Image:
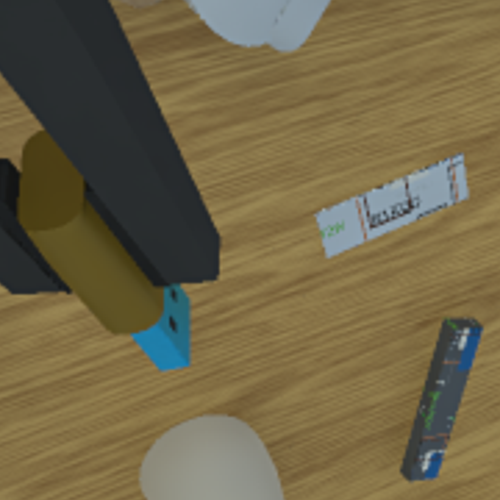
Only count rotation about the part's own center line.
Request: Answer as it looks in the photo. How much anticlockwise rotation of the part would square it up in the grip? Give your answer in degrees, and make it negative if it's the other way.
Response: -5
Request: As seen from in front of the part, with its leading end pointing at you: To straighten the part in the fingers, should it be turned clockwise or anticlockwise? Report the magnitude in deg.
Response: 5° anticlockwise
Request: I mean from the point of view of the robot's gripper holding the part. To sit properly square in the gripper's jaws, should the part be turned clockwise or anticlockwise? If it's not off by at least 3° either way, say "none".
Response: clockwise
